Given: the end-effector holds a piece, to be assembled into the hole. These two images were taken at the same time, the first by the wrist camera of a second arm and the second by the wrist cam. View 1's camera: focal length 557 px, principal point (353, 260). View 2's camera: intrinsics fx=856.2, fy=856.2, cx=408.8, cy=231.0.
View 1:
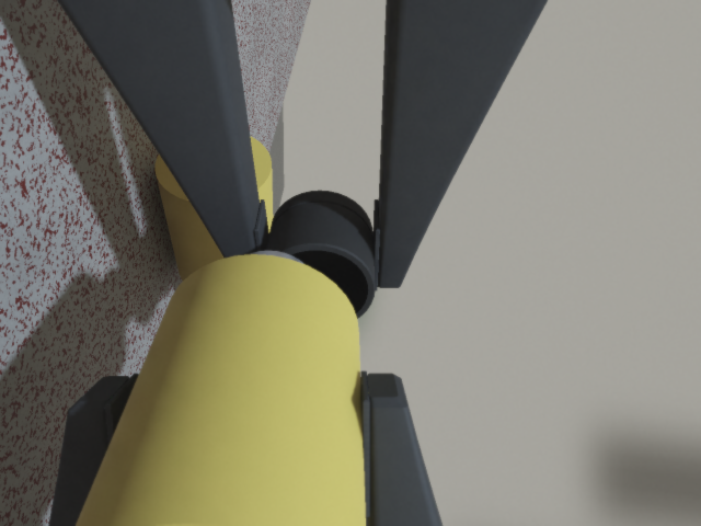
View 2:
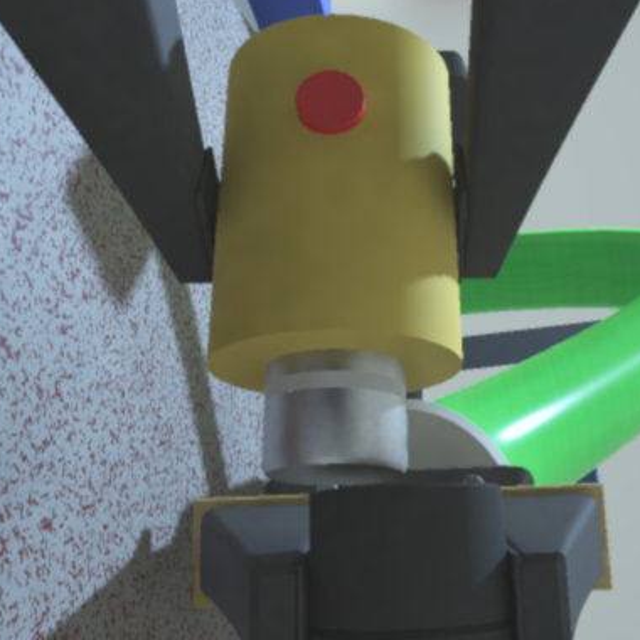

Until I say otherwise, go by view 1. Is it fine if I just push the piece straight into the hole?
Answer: Not yet. Swing the piece's tail end 5 deg farther from the camera, pivoting on its tip. Shift the piece 10.7 mm right and 1.5 mm farther from the camera. Then push it straight in.

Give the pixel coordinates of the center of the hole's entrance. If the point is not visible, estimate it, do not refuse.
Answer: (317, 290)

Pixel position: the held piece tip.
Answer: (271, 287)

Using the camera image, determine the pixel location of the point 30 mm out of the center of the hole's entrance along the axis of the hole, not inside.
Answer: (309, 391)

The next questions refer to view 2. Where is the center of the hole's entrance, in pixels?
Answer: (405, 489)

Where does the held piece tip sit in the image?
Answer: (334, 475)

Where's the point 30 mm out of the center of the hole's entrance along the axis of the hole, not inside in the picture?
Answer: (398, 289)

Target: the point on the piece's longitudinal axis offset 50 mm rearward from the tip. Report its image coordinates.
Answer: (338, 178)

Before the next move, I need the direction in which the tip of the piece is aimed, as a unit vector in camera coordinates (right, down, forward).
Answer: [0.02, 0.91, -0.41]

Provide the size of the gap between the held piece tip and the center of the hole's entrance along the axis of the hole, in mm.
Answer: 2.6 mm

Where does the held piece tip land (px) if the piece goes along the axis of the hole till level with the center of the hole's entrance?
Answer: (334, 493)

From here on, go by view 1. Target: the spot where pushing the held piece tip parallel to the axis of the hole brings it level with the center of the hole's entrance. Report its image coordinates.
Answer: (273, 280)
